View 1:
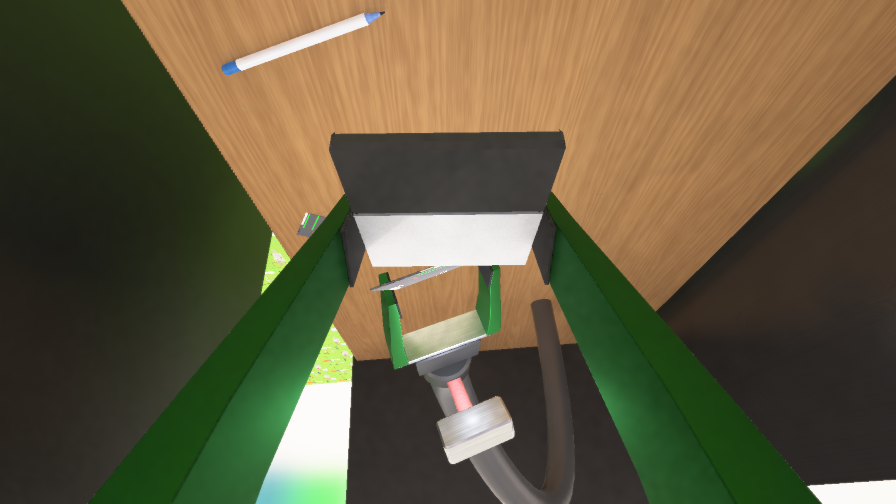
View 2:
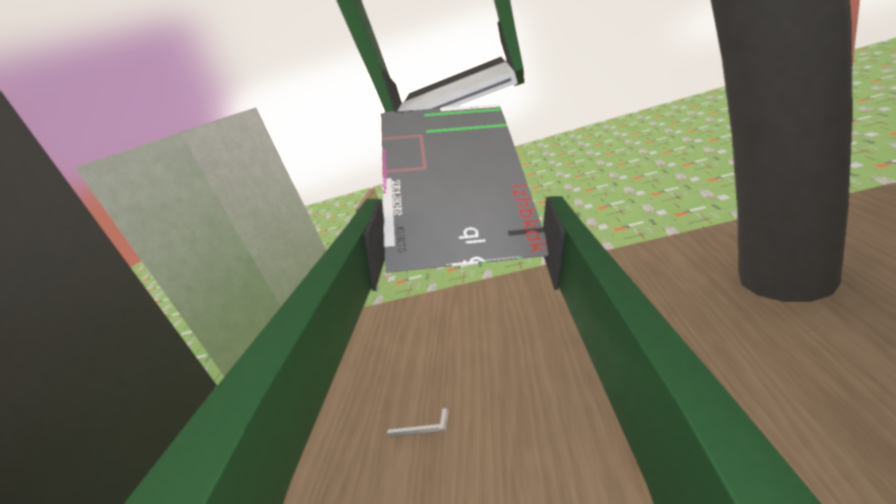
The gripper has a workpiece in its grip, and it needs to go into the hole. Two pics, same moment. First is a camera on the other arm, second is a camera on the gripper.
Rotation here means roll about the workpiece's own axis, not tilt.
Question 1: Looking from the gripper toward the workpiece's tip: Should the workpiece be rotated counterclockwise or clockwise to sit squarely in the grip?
Counterclockwise
